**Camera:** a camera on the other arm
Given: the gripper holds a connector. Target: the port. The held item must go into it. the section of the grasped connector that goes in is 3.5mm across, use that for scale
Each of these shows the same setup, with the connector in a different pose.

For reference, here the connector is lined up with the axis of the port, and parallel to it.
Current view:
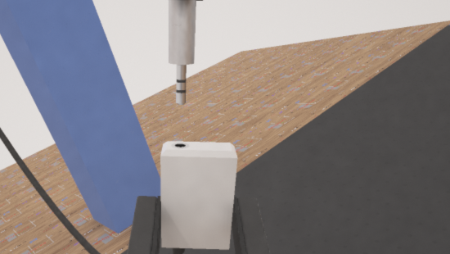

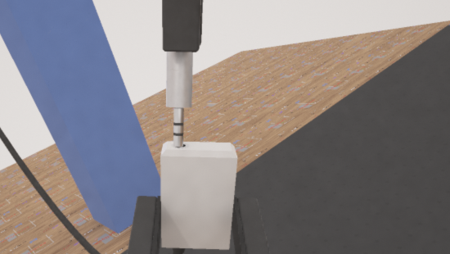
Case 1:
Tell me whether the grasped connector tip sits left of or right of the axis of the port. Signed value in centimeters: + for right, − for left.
-0.07

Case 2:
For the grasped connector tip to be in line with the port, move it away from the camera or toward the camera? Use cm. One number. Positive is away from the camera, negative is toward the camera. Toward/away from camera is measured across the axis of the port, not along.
+0.83

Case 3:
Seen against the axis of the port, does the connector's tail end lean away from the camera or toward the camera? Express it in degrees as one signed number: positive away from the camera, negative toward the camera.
+10

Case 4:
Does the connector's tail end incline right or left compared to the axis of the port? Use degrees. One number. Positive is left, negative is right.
0

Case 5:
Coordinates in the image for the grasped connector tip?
[178, 147]

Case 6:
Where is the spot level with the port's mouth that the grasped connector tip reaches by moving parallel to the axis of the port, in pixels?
[178, 153]

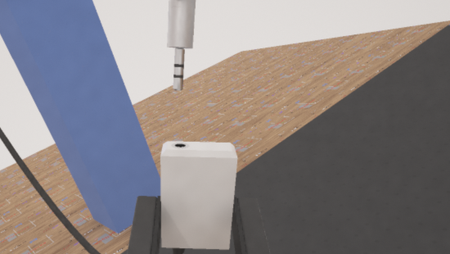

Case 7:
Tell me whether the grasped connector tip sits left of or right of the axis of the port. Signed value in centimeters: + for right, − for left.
-0.11

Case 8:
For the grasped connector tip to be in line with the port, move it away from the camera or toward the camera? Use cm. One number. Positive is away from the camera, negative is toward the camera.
-0.01

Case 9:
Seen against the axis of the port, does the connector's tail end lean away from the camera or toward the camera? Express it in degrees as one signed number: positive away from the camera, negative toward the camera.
+8

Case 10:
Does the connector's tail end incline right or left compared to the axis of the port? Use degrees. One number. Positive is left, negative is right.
-2

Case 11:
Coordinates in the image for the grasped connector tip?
[177, 90]

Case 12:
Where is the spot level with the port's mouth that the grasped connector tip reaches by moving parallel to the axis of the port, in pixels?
[177, 145]

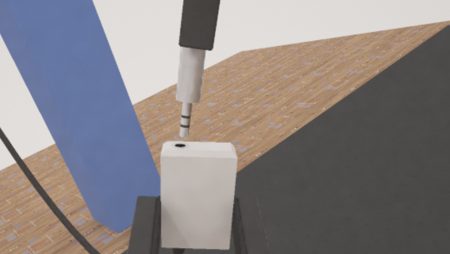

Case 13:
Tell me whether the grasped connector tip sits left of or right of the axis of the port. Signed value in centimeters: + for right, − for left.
+0.13

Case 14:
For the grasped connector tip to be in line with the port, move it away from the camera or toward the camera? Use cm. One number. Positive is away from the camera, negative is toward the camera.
-0.25

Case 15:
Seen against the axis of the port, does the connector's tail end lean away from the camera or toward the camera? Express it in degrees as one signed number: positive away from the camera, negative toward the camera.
+1

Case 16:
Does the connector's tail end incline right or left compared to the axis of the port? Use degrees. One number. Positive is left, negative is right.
-5

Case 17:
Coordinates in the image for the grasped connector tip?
[183, 137]

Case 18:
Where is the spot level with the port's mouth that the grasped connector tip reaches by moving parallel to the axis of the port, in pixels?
[183, 143]

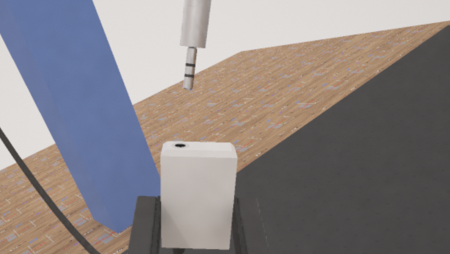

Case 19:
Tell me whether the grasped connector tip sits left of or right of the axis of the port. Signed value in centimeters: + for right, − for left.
+0.24

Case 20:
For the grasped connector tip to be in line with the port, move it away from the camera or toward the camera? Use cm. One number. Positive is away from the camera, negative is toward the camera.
-0.04

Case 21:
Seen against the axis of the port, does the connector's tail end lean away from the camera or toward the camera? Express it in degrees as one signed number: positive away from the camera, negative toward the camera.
+6

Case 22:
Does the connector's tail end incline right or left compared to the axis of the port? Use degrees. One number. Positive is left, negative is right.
-5

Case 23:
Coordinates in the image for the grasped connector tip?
[187, 89]

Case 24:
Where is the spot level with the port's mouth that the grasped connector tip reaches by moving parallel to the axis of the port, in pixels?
[186, 145]

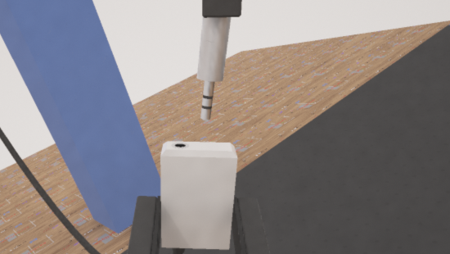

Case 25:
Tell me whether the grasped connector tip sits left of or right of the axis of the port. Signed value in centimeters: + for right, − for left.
+0.89

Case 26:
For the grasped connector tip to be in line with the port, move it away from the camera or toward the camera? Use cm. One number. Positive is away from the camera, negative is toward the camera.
+0.45

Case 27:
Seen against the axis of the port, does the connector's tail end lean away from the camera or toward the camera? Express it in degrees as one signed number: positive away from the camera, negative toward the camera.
-1

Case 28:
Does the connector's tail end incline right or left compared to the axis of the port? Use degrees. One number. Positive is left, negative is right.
-4

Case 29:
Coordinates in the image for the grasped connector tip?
[205, 119]

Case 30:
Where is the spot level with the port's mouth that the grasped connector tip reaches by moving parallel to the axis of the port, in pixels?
[203, 150]

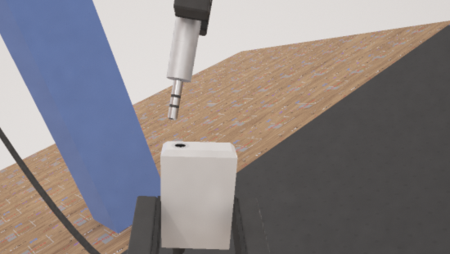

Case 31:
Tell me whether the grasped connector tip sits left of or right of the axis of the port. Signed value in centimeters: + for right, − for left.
-0.31

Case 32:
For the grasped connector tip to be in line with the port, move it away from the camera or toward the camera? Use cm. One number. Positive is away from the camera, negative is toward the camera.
+0.29

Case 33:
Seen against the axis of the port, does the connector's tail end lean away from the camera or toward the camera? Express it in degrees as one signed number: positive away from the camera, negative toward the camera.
+17

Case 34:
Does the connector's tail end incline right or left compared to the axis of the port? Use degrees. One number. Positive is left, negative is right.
-9

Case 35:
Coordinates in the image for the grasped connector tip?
[172, 119]

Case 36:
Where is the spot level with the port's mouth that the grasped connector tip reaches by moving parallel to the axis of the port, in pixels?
[171, 148]

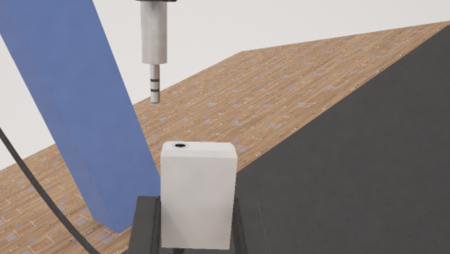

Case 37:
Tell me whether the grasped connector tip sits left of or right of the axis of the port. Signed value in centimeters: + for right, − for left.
-0.93

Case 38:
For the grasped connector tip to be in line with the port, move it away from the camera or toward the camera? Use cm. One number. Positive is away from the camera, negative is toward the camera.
-0.39

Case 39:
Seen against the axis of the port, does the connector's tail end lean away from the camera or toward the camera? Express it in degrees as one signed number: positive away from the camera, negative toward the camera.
0

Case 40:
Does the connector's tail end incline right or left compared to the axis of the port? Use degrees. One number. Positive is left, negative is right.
0

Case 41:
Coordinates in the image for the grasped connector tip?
[155, 102]

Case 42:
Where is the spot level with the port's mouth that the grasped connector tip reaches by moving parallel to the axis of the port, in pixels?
[156, 142]
